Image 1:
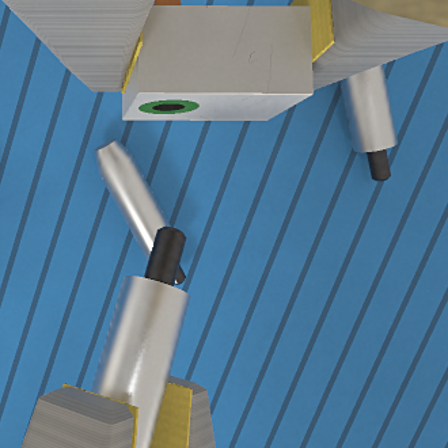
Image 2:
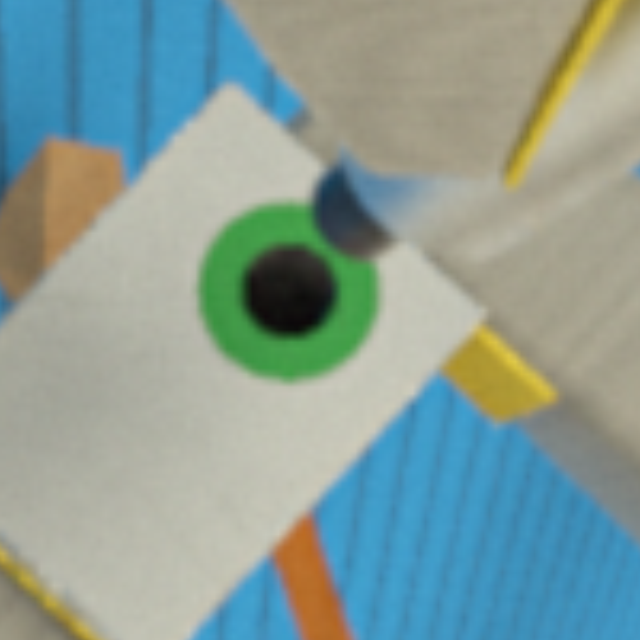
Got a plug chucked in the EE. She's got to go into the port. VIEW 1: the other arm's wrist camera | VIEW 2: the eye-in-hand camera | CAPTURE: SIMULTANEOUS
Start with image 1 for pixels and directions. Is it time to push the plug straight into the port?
Not yet. Tilt the plug's rear end 16 deg right and 13 deg farther from the camera, pivoting on its tip. Shift the plug 0.5 mm left and 1.1 mm farther from the camera. Then guide it straight in.
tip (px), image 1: (172, 230)
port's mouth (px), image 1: (168, 107)
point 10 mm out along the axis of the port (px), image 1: (169, 159)
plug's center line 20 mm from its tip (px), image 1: (143, 335)
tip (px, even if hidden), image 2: (349, 217)
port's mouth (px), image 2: (288, 291)
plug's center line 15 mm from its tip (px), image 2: (488, 111)
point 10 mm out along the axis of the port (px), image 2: (307, 255)
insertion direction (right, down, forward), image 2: [0.01, 0.06, 1.00]
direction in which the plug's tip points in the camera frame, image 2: [-0.32, 0.18, 0.93]
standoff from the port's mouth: 23.5 mm
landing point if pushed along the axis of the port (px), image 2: (299, 307)
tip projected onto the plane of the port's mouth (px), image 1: (171, 105)
